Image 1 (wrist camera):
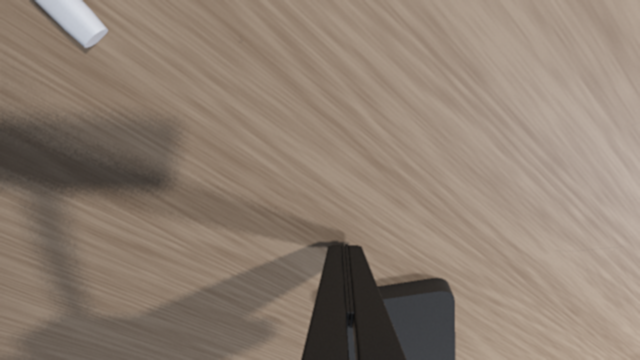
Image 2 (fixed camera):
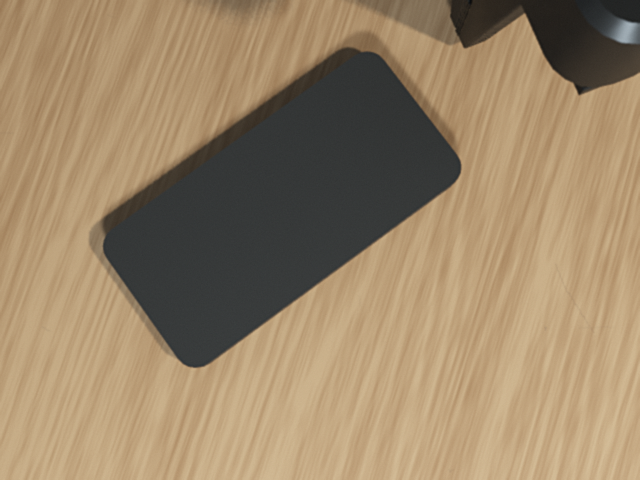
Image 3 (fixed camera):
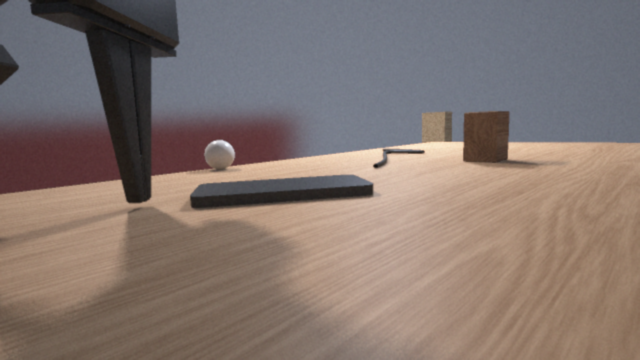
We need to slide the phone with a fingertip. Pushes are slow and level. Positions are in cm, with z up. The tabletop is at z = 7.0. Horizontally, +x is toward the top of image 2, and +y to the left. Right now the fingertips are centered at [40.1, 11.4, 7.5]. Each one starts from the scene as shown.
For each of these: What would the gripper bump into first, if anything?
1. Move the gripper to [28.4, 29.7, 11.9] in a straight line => Nothing
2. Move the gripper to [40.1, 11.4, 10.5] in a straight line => Nothing
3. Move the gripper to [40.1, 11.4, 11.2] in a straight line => Nothing
